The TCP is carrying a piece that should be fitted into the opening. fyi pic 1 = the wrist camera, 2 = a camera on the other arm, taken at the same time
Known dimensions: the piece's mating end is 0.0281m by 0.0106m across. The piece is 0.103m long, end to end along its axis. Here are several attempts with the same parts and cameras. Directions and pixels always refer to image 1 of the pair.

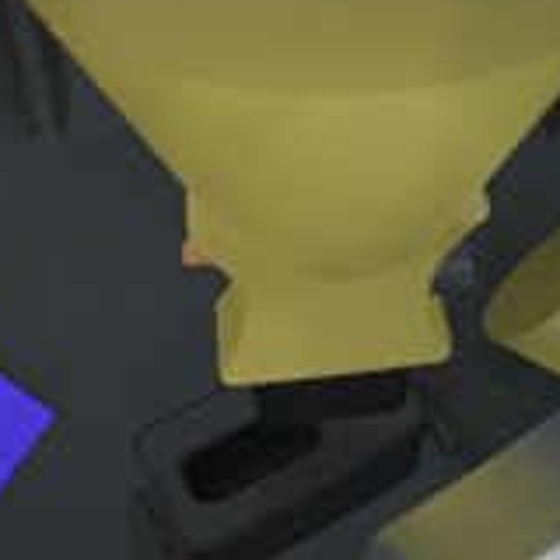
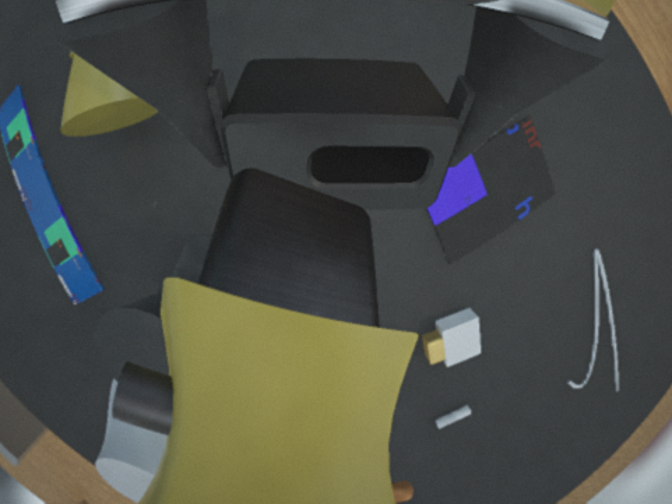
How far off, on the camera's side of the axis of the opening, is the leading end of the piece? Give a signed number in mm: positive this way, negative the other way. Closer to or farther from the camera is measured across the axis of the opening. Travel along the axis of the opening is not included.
-1.2

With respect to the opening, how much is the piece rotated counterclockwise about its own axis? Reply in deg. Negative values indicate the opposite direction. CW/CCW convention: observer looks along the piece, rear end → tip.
-24

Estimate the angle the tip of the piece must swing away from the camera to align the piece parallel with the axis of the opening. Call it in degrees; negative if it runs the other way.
1

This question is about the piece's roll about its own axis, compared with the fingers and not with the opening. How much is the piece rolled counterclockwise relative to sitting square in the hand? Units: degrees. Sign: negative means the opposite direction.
4
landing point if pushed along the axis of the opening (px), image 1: (333, 425)
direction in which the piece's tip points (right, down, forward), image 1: [0.09, 0.65, 0.75]

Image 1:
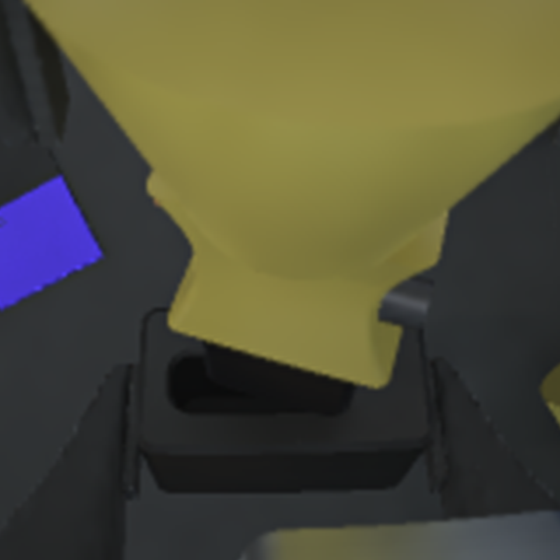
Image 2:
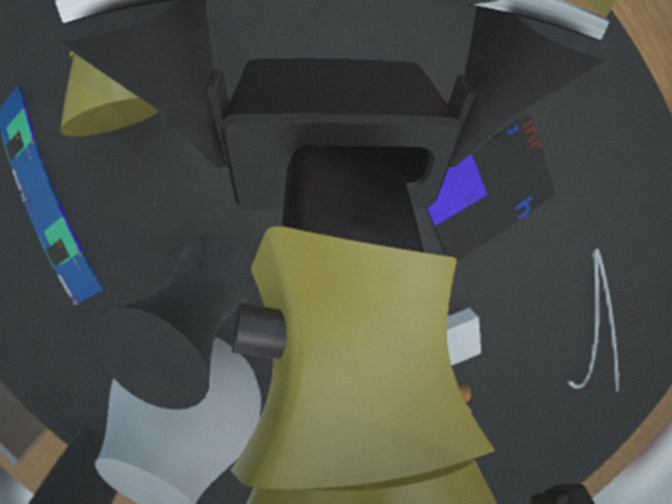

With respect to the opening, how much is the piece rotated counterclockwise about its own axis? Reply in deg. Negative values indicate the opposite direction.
-18

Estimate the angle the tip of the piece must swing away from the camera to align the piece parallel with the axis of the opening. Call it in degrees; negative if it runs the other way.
2

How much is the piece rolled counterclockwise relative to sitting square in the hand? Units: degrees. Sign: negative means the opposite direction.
-18
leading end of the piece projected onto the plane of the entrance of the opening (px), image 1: (280, 380)
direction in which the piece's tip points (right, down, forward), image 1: [0.00, 0.61, 0.79]

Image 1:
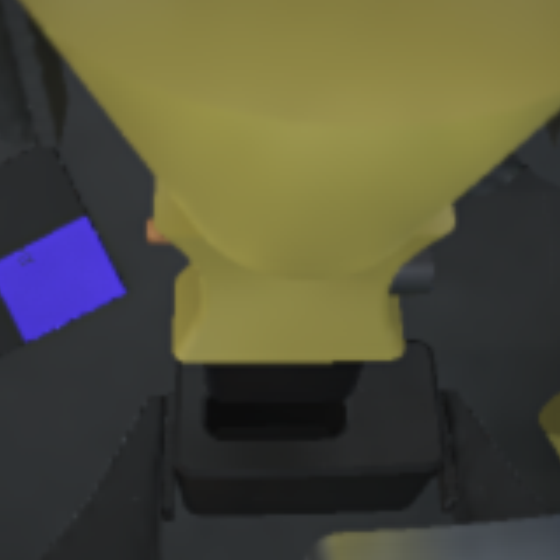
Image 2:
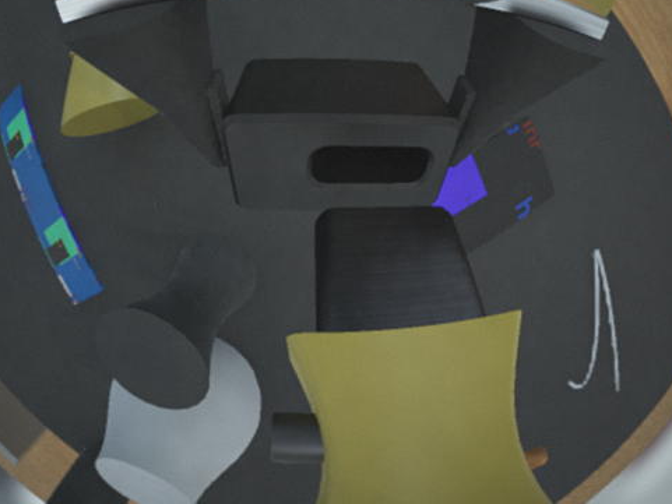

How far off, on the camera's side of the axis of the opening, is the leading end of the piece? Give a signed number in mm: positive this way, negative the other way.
0.0

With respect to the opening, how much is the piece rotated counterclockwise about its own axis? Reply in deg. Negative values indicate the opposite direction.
0

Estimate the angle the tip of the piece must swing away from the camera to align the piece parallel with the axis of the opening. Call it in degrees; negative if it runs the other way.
0

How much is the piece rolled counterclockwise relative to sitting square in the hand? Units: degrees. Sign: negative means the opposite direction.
0
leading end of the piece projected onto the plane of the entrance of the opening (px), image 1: (276, 410)
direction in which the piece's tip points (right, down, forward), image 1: [0.00, 0.61, 0.79]

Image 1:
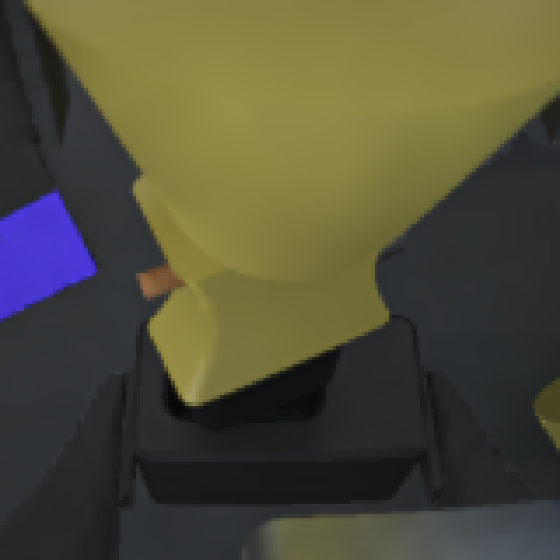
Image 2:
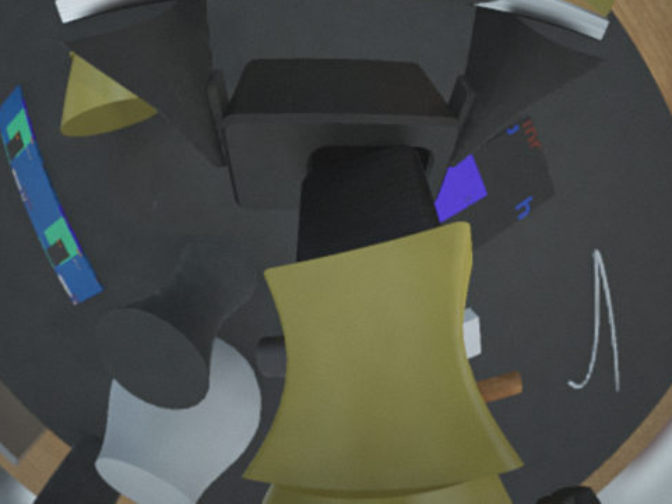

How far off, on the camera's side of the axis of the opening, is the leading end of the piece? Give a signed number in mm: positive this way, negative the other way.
0.6

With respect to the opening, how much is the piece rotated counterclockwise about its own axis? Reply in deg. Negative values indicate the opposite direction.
25

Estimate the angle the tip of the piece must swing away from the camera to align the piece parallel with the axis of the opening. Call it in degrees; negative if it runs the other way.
2

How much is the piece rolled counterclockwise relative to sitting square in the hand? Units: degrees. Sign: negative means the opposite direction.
25
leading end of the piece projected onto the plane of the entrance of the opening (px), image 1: (260, 392)
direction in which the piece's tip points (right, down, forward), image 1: [-0.04, 0.64, 0.77]
